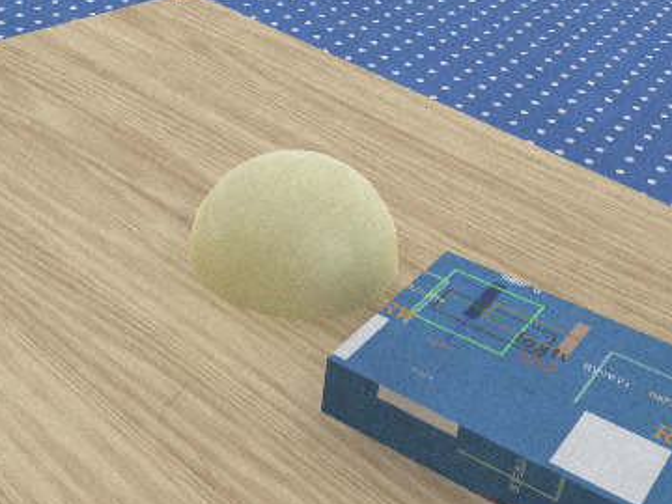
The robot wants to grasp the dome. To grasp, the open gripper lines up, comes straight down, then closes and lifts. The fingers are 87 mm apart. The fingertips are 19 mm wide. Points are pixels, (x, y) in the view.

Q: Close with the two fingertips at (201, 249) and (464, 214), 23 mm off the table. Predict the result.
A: It slips out of the fingers as they lift.
